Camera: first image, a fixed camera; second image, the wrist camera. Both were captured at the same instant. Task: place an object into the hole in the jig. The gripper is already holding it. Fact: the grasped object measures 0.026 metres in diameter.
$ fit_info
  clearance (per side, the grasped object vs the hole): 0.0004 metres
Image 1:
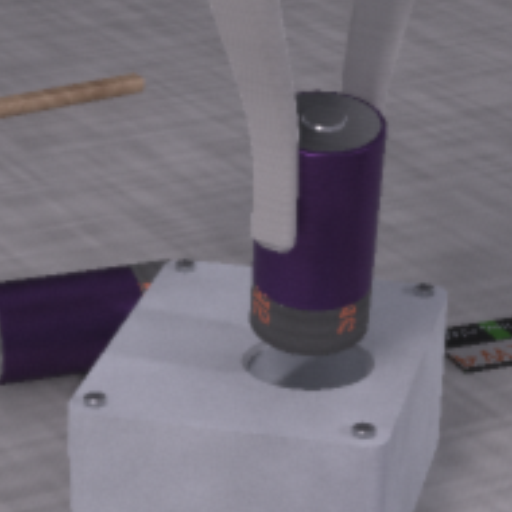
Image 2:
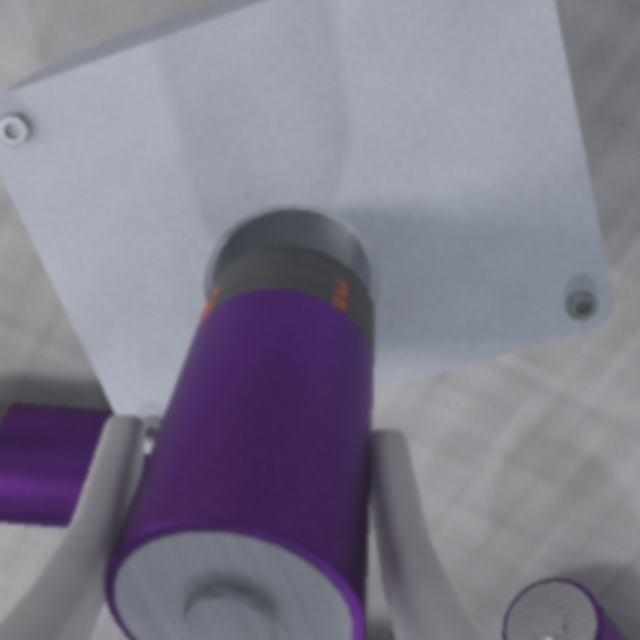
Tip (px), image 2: (290, 316)
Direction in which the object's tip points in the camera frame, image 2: [0.16, -0.46, 0.87]
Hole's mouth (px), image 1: (308, 361)
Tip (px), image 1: (308, 322)
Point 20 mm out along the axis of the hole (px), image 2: (297, 349)
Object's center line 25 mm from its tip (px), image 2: (267, 431)
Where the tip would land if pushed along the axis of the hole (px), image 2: (288, 288)
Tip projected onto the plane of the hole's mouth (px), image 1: (307, 362)
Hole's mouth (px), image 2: (292, 287)
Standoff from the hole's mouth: 0.97 cm
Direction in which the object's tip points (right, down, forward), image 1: [-0.03, 0.75, 0.66]
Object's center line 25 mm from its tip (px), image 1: (316, 225)
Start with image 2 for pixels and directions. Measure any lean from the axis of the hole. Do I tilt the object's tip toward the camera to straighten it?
No.
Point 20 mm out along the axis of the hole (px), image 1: (310, 277)
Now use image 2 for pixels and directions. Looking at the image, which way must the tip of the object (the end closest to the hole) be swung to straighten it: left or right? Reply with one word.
left
